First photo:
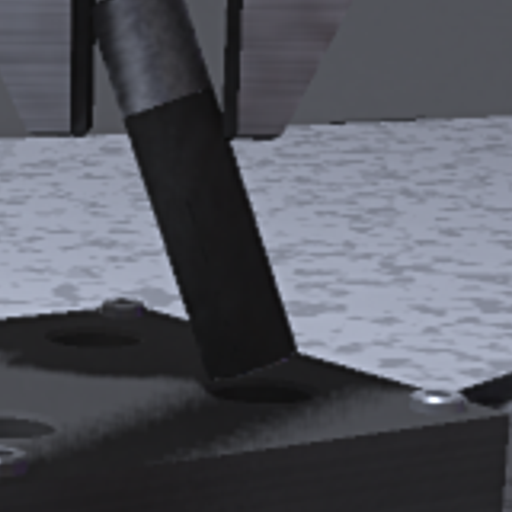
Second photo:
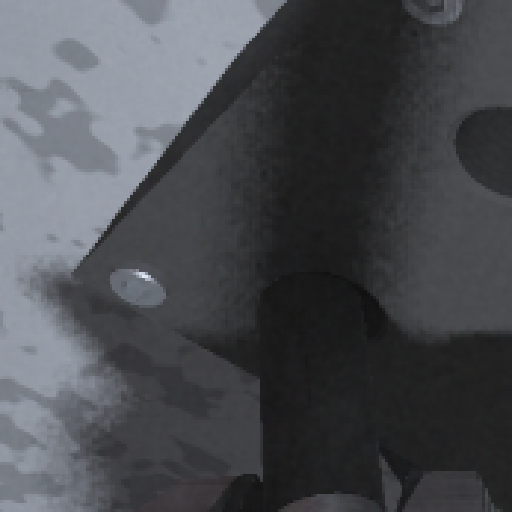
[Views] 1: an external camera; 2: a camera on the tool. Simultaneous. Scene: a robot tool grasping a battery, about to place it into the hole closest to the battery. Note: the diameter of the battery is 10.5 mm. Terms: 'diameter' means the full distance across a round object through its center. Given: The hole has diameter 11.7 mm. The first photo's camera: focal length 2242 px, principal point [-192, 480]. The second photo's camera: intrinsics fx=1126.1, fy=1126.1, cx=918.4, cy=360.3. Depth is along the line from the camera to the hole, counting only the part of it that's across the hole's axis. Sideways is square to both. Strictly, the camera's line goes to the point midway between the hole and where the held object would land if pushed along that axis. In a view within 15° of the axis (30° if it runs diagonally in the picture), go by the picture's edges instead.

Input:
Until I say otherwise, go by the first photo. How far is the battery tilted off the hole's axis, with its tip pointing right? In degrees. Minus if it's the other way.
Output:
20

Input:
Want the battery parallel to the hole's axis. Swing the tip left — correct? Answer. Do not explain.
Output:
yes

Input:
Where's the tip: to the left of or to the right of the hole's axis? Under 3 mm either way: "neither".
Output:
neither

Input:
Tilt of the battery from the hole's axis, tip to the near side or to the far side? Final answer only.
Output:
near side

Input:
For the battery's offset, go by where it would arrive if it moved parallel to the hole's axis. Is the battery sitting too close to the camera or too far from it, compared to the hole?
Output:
Too close

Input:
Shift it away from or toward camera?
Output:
Away
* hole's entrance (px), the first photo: [261, 390]
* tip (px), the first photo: [253, 366]
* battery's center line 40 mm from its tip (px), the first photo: [142, 25]
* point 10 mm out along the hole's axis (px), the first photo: [266, 304]
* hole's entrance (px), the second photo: [329, 312]
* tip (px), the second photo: [310, 305]
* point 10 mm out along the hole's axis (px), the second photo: [299, 373]
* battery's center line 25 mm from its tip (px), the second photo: [323, 477]
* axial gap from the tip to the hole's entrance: 3.8 mm
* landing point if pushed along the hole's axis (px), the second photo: [322, 282]
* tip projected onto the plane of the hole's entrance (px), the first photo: [252, 399]
